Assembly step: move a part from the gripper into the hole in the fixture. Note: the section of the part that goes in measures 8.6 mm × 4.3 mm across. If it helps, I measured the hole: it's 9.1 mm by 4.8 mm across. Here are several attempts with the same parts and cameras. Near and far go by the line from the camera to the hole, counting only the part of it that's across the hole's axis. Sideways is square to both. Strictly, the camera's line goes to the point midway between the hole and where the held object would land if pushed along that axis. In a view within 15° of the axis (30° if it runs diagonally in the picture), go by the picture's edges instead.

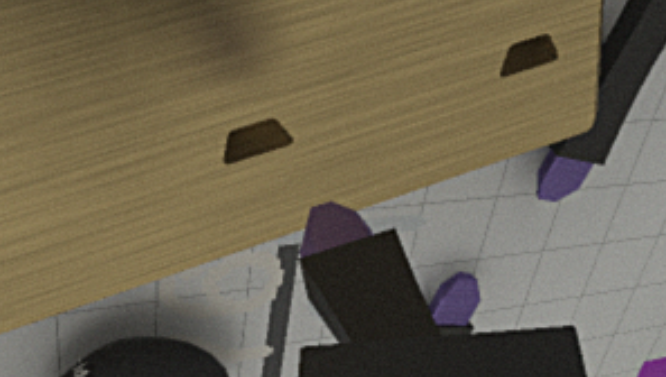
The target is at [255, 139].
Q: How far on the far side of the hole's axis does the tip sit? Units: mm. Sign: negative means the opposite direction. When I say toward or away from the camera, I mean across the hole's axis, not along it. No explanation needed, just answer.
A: 1

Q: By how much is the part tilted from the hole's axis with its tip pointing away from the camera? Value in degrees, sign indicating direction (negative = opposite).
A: 2
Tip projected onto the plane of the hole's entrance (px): [280, 133]

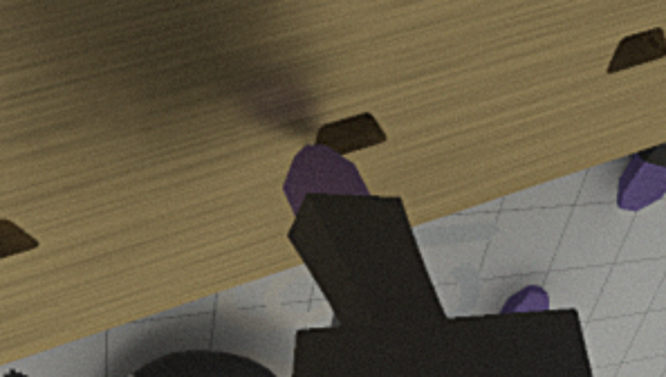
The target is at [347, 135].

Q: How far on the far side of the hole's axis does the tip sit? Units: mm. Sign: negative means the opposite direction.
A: -2

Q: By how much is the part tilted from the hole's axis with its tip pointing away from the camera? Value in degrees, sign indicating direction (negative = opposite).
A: -7
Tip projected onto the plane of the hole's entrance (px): [306, 139]

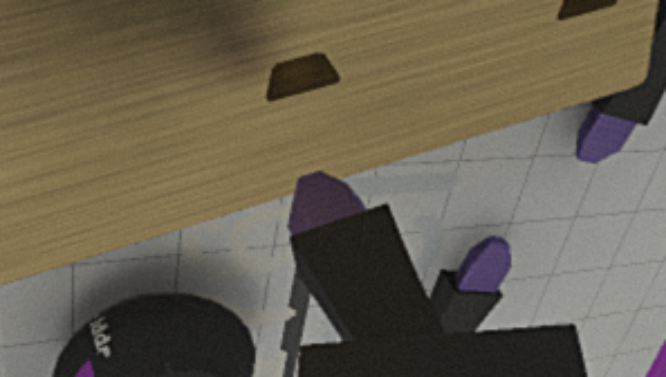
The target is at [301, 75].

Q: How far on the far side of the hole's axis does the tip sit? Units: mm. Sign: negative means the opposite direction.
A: 4

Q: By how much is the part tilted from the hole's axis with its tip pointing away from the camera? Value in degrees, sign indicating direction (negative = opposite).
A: -3
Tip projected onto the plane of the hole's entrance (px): [278, 120]

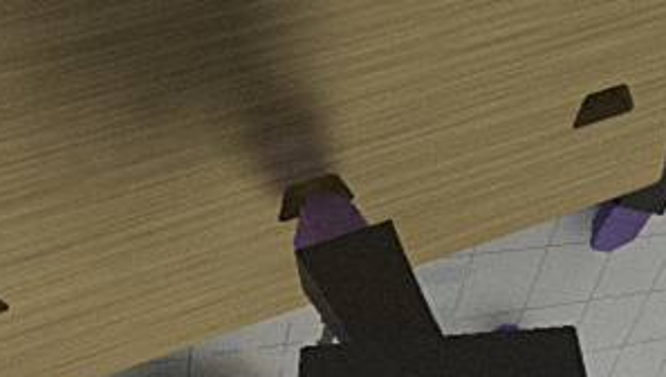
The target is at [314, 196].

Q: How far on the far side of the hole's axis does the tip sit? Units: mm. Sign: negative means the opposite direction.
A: 0

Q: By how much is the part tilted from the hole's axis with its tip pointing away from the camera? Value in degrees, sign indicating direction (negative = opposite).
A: 0
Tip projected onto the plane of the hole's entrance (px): [314, 196]

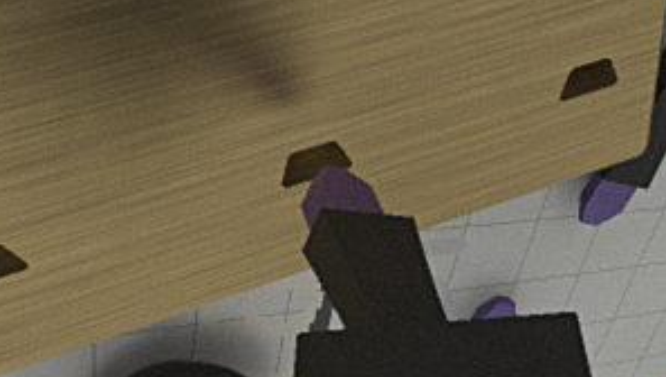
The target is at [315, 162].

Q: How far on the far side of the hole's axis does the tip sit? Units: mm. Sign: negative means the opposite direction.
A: -4

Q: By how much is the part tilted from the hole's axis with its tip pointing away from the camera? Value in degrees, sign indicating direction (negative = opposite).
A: -2
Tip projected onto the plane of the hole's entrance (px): [308, 133]

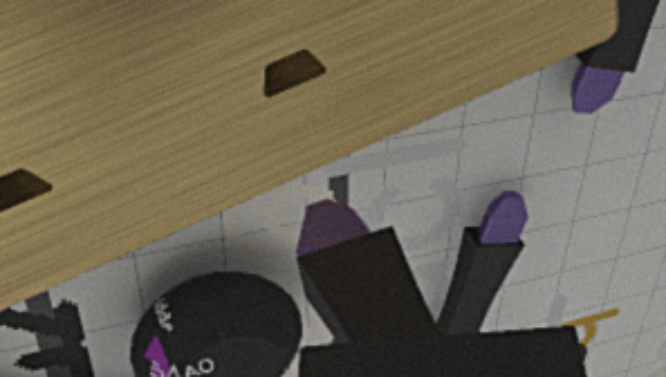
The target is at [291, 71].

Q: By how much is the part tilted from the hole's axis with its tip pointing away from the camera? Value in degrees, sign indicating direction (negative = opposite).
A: 1
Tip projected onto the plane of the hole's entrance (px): [253, 87]

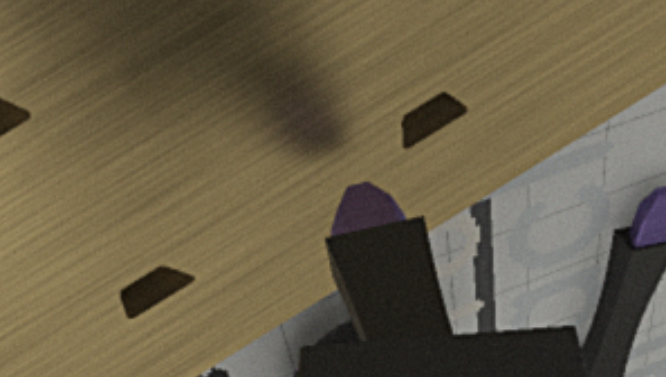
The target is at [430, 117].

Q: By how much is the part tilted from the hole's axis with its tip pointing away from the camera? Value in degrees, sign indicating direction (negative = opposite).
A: 4
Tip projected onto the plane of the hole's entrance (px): [345, 167]

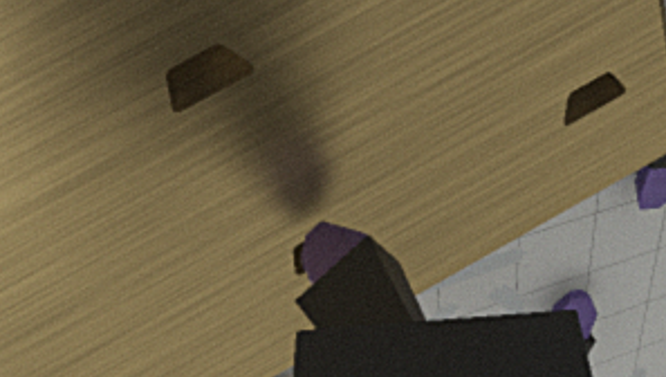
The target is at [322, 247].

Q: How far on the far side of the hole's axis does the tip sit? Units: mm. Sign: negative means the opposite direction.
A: -5

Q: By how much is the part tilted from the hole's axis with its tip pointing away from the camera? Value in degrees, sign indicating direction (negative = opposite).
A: 5
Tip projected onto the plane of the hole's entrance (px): [312, 219]
